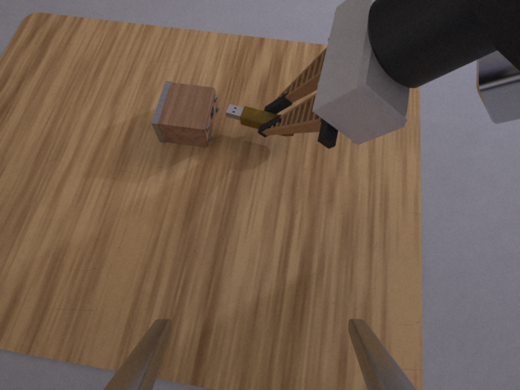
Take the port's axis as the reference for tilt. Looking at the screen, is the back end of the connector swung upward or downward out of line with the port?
downward
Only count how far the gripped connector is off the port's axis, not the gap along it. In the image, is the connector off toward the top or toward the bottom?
Top
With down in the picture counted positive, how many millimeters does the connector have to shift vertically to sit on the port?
3.0 mm
